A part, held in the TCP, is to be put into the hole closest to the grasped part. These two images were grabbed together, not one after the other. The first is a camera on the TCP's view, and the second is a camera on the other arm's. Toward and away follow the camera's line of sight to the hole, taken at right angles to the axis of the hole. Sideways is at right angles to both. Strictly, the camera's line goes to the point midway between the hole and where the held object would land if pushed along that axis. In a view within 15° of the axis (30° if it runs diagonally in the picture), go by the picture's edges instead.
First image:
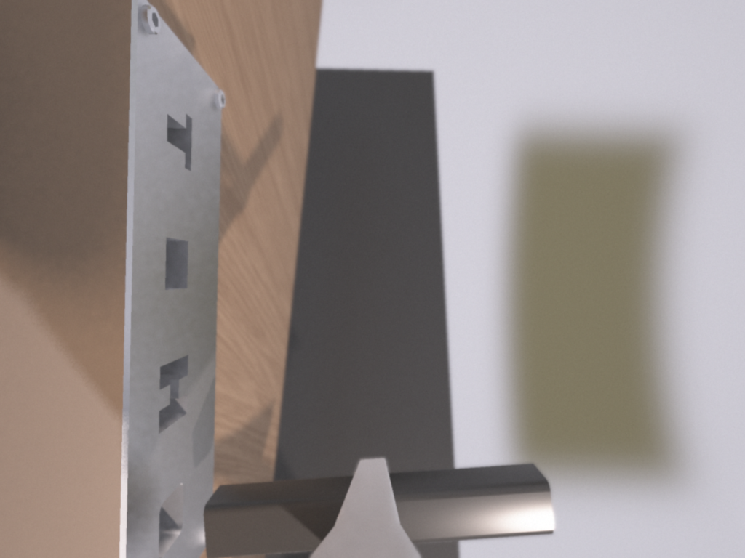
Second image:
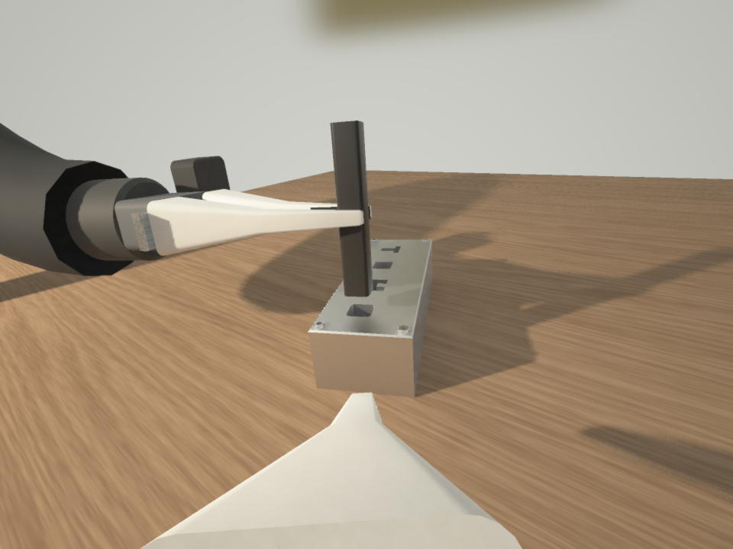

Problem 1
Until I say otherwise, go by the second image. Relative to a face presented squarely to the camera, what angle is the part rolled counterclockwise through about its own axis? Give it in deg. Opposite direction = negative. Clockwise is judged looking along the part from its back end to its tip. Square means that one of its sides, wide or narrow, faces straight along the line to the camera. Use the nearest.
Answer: -16

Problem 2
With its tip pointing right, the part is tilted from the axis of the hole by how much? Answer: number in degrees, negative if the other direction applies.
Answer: -1

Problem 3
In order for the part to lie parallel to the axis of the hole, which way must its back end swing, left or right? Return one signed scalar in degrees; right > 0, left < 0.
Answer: -1

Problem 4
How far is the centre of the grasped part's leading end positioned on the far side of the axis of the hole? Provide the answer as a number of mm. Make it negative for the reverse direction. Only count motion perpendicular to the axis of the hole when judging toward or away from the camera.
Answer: 0.1

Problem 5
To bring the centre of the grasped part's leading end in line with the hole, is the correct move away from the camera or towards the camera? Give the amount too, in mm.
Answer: towards, 0.1 mm

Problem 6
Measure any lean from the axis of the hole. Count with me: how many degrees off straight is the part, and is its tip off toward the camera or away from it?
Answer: 5 degrees, toward the camera.

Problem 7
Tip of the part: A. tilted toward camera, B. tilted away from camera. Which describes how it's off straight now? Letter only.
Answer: A
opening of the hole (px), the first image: [171, 519]
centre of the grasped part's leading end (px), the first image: [214, 519]
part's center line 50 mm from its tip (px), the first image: [384, 508]
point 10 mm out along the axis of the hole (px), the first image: [205, 519]
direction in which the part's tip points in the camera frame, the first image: [-1.00, 0.07, 0.00]
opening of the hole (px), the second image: [360, 310]
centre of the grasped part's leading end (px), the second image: [359, 292]
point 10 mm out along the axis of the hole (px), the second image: [359, 296]
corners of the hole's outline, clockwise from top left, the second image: [351, 303], [375, 304], [370, 317], [345, 316]
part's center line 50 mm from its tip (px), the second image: [353, 210]
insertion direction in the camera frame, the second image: [0.08, 0.92, 0.39]
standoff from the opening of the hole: 12.7 mm
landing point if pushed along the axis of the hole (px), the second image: [360, 310]
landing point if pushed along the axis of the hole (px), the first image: [171, 519]
